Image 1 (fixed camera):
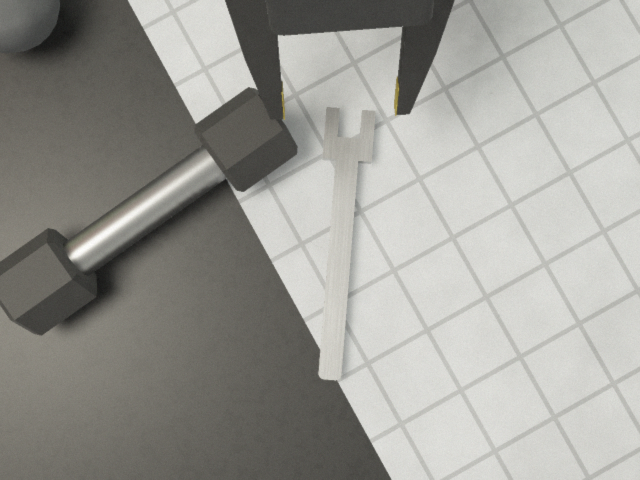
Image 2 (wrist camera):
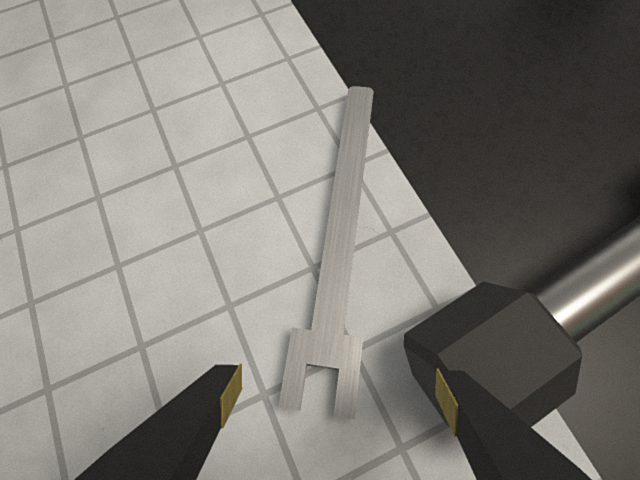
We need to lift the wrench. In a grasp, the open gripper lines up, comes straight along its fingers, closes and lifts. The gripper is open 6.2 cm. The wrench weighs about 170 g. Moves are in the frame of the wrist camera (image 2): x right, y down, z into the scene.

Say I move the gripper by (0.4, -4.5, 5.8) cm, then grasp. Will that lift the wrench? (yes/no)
yes
